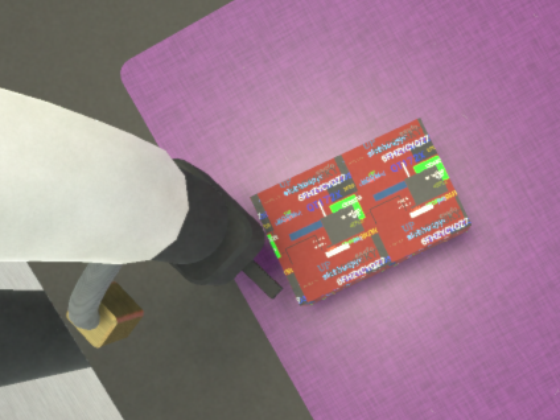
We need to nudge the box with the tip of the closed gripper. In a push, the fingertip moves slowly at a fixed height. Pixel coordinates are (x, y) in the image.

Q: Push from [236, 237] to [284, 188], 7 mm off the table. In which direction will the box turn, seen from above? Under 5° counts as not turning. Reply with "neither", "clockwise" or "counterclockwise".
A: clockwise
